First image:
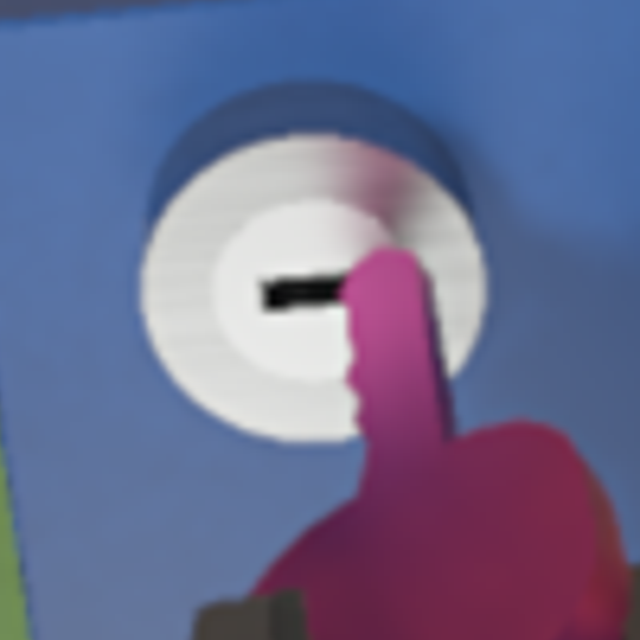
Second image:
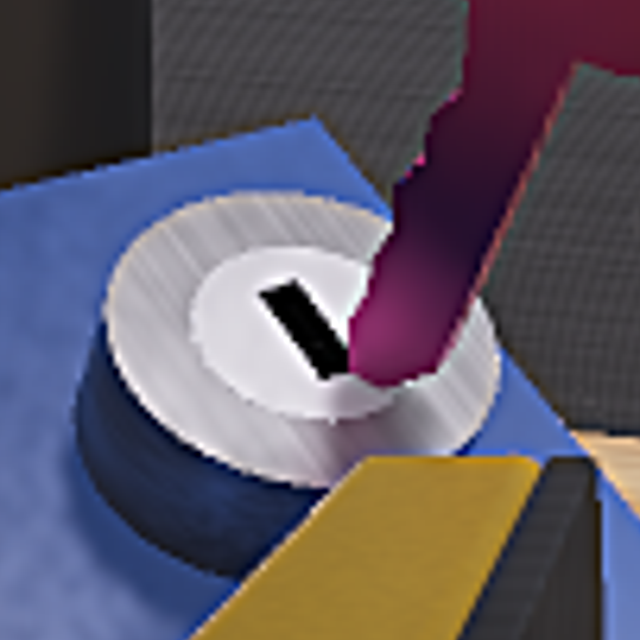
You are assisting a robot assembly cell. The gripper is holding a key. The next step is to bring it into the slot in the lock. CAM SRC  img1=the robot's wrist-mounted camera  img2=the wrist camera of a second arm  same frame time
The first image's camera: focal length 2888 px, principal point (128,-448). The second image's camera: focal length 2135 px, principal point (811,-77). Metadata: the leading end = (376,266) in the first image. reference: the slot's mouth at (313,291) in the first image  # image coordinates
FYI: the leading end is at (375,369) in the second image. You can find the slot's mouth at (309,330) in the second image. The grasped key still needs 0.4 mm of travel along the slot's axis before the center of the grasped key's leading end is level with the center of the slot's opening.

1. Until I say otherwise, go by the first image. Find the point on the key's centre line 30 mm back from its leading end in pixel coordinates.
(412,554)
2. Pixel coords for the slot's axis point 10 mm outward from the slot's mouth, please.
(319,379)
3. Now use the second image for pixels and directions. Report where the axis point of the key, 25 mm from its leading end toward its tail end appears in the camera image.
(528,8)
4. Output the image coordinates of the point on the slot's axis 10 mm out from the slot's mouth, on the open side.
(359,194)
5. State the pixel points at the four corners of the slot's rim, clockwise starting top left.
(256,292), (296,280), (362,367), (322,381)
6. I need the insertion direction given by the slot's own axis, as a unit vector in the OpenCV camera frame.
[-0.37, 0.79, 0.49]
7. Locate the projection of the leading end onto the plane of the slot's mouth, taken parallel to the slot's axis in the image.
(373,375)
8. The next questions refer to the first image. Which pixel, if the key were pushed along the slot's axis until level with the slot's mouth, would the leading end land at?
(376,263)
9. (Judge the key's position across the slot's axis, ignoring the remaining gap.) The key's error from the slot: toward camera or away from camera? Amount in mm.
Toward camera, 1.6 mm.
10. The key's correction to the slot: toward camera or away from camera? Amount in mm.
Away from camera, 1.6 mm.
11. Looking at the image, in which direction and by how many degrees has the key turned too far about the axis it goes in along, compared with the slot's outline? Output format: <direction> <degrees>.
counterclockwise 28
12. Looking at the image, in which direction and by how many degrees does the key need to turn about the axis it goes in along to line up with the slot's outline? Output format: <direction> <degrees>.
clockwise 28
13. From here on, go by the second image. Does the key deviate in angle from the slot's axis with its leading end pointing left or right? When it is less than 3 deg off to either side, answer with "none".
none
